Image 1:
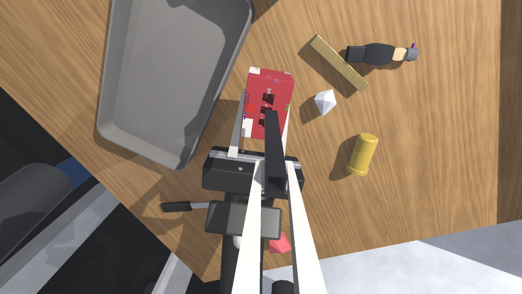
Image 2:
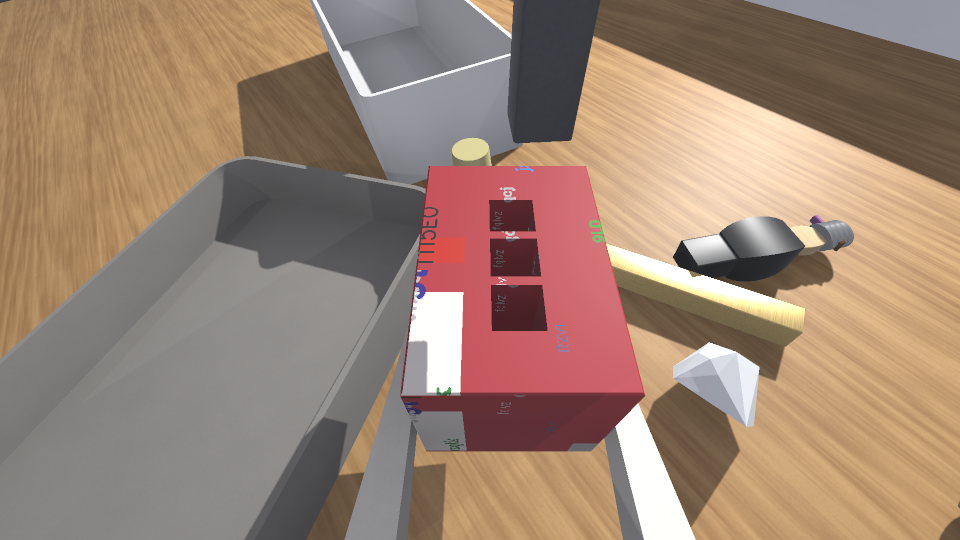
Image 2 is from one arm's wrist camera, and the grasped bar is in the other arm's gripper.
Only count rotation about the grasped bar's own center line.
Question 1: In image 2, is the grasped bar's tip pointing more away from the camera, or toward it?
Away
